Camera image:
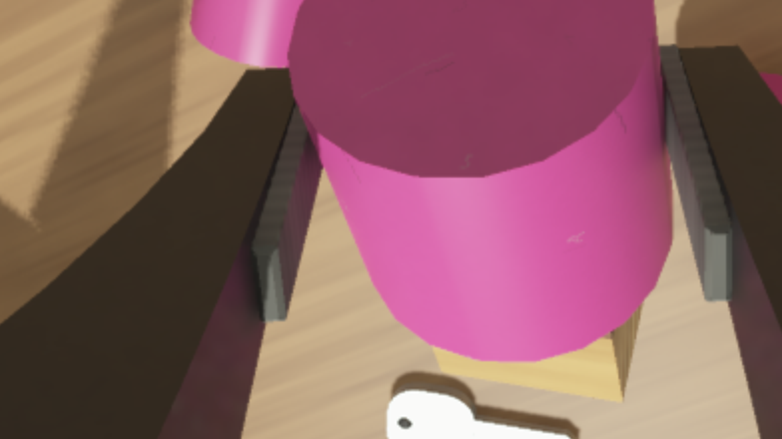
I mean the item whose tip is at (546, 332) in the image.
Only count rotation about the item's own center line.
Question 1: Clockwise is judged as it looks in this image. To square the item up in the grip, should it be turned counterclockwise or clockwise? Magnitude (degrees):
counterclockwise, 16°
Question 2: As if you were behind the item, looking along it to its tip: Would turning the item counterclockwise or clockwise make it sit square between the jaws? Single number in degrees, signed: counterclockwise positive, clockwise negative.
+16
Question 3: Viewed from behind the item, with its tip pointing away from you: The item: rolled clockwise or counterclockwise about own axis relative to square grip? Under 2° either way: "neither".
clockwise
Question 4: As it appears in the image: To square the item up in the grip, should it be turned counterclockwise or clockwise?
counterclockwise
